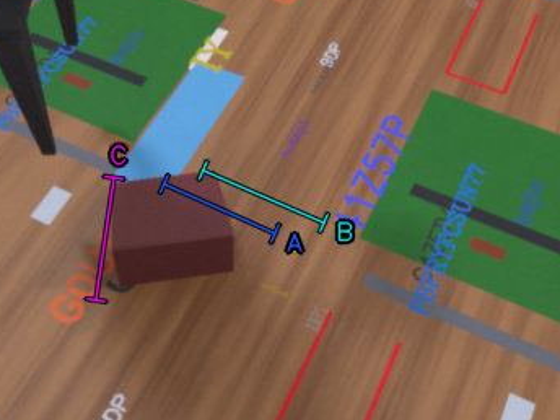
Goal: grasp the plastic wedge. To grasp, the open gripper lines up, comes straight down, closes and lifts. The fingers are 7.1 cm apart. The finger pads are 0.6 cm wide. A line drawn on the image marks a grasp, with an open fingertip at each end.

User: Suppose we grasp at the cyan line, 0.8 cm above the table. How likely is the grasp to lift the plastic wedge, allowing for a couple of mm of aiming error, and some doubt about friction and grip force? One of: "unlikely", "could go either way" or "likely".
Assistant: unlikely
